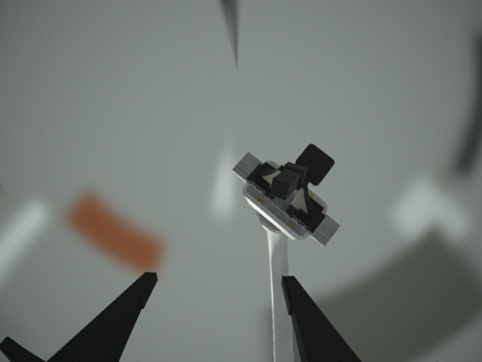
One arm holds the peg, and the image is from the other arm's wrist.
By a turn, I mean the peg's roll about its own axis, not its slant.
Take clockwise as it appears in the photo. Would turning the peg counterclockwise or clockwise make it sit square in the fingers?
Clockwise
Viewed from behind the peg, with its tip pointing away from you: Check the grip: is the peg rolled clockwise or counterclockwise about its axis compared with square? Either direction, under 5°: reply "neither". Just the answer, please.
Clockwise
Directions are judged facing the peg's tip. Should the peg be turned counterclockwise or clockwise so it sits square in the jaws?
Clockwise
